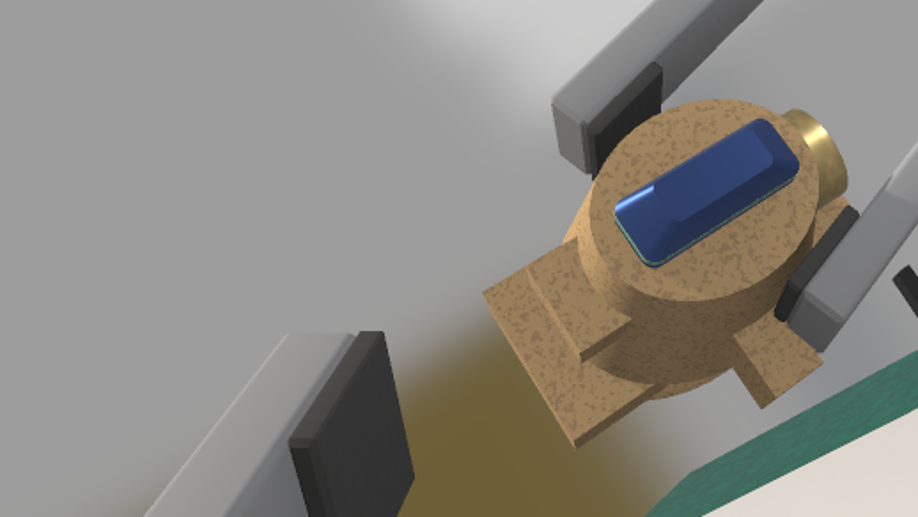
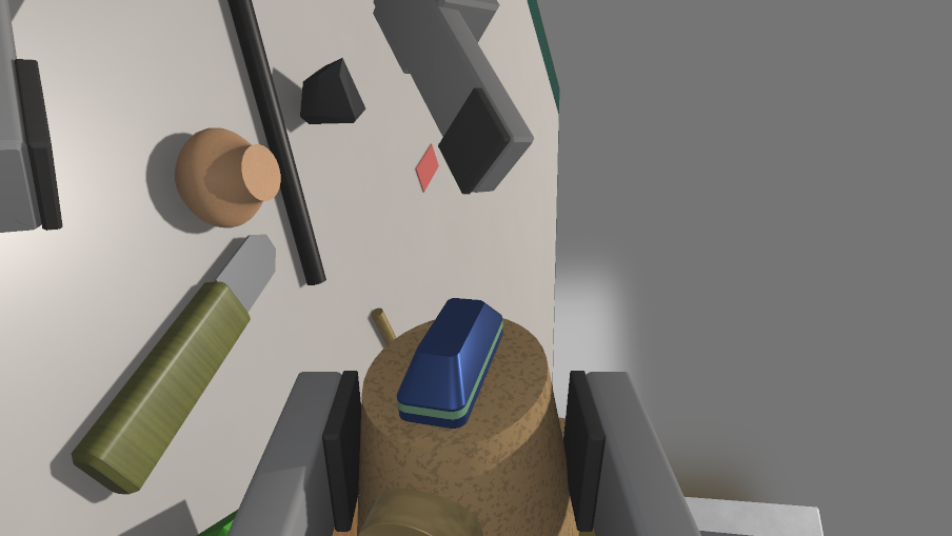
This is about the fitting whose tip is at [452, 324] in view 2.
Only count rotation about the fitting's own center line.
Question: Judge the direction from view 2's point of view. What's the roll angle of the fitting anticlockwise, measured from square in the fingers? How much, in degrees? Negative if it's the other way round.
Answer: -16

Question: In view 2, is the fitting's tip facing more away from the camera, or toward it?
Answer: Toward

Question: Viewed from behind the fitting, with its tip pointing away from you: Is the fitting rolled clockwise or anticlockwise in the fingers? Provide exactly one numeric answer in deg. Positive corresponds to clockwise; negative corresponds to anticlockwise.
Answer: -16

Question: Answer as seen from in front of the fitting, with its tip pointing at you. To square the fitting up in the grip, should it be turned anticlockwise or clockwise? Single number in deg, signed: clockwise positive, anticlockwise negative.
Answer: -16
